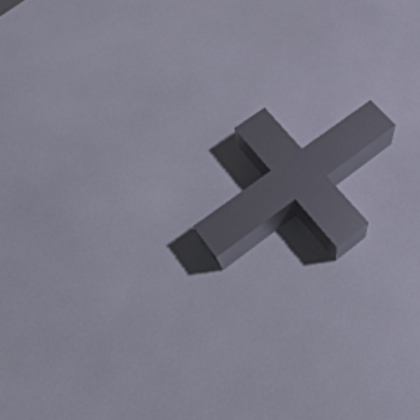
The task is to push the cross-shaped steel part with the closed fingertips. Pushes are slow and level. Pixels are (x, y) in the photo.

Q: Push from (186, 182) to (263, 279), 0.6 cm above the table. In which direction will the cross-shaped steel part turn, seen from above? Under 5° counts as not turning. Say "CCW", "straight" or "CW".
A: CCW
